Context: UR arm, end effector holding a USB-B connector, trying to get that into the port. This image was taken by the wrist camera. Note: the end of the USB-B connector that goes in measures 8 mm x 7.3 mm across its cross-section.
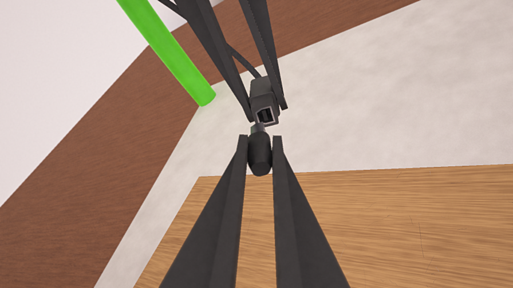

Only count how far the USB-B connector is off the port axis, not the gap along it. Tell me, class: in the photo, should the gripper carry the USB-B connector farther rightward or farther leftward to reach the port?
It should carry it farther rightward.

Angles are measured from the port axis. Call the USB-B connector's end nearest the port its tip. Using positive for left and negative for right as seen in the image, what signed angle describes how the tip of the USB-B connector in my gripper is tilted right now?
2°

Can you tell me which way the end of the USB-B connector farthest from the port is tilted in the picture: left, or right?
Right

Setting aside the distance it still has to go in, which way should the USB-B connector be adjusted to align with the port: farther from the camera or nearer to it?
Nearer

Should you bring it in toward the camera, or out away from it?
In toward the camera
